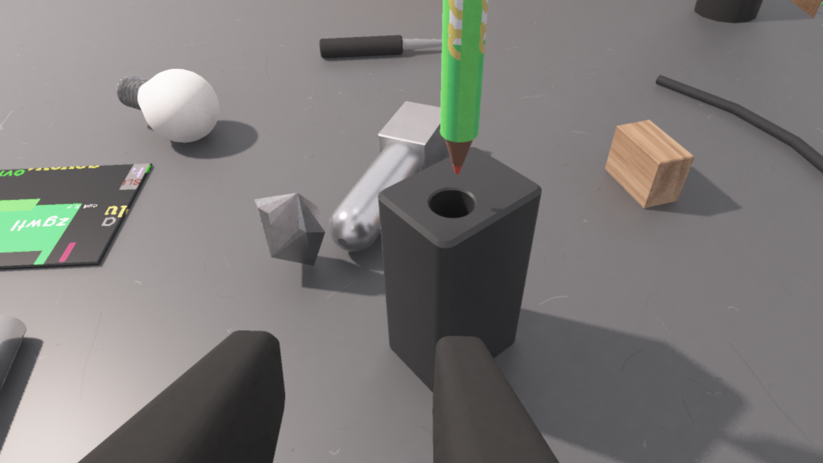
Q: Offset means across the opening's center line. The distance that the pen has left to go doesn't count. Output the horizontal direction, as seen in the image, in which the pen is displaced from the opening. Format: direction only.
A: right
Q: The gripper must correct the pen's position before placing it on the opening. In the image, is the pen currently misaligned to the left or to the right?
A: To the right
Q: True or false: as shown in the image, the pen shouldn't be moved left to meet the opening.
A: False
